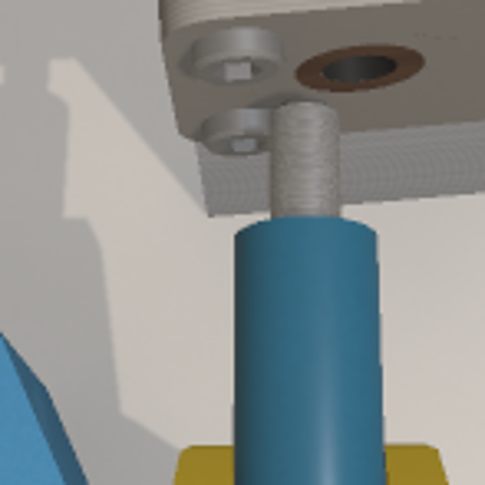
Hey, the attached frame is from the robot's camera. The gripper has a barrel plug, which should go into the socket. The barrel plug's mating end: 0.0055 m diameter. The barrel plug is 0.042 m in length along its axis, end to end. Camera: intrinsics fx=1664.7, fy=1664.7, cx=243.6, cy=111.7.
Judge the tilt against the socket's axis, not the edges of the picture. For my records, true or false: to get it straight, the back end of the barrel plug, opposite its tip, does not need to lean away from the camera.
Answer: False
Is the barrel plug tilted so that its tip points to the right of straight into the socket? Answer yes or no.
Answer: yes
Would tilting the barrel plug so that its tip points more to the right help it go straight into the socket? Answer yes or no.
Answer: no
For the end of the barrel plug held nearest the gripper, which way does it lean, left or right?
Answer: left
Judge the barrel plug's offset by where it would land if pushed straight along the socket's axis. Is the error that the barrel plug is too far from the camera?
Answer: Yes
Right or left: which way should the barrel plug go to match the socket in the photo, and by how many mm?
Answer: Right, 4.7 mm
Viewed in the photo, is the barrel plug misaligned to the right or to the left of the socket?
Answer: Left
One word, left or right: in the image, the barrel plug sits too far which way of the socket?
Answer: left
